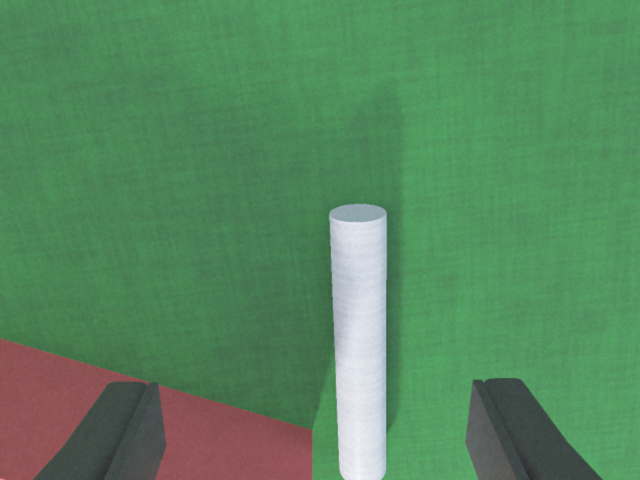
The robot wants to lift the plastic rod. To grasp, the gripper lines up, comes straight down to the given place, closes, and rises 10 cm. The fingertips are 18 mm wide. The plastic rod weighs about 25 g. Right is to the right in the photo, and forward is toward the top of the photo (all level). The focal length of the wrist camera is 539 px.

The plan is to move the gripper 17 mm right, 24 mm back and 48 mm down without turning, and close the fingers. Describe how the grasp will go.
The fingers miss it, and close on air.
